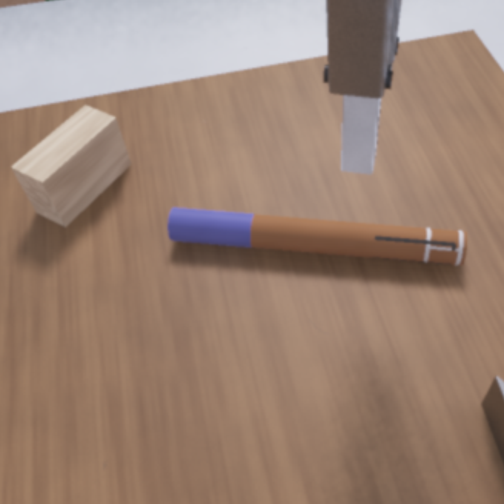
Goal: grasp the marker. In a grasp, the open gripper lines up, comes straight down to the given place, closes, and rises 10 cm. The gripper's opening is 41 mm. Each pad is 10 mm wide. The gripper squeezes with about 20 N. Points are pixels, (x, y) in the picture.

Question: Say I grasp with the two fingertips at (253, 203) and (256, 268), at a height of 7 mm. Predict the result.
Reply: It's held firmly, and lifts cleanly.
